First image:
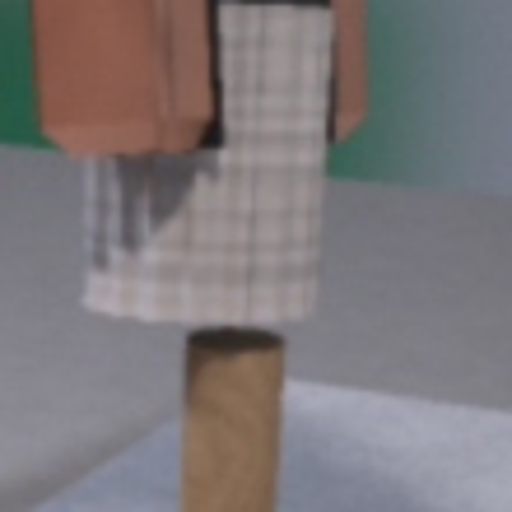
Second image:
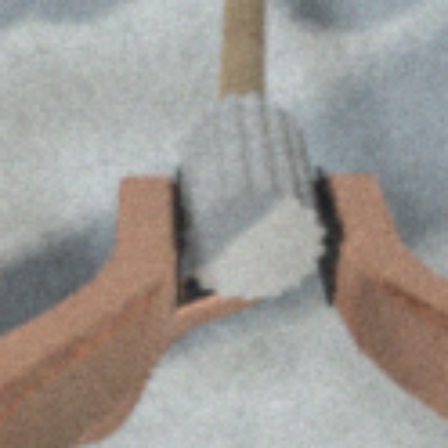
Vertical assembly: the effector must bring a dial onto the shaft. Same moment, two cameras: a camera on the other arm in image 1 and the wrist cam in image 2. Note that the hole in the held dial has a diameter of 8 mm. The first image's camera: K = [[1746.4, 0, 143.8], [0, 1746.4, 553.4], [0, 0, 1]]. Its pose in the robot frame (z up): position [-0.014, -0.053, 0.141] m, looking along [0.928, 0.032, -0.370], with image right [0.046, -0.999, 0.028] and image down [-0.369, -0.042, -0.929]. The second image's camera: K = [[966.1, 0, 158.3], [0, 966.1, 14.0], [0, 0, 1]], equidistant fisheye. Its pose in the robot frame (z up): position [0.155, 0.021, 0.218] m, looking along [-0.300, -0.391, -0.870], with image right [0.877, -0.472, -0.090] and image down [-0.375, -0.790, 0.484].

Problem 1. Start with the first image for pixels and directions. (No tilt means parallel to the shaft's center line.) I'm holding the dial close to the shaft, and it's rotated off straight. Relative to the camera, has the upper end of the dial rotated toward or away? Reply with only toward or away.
away
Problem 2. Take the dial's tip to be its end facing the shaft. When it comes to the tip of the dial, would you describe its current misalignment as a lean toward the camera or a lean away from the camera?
Toward
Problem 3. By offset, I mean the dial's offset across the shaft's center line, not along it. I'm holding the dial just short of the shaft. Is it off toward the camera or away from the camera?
It's off away from the camera.
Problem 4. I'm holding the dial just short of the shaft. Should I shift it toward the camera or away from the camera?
I should shift it toward the camera.
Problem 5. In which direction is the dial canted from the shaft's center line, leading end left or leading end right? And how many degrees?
0 degrees
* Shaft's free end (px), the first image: [235, 339]
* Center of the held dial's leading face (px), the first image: [198, 307]
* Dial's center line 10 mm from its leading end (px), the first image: [204, 174]
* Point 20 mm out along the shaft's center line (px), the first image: [248, 70]
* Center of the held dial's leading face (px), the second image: [240, 146]
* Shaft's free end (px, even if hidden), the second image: [240, 156]
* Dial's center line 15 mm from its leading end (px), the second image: [249, 212]
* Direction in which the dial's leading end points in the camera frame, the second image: [0.00, -0.44, 0.90]
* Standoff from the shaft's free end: 2.0 mm
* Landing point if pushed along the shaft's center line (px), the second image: [241, 138]
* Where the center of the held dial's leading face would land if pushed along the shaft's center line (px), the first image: [197, 332]
